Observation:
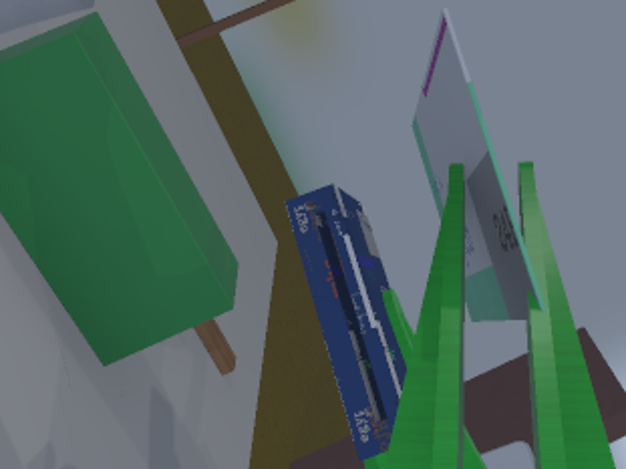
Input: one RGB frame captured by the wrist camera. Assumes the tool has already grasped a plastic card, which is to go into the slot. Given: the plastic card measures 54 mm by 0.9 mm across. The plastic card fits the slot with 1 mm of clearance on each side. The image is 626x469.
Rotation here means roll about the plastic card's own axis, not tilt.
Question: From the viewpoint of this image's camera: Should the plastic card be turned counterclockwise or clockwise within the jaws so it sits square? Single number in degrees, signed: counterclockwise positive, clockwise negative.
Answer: -17
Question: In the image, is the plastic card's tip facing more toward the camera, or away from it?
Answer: Away
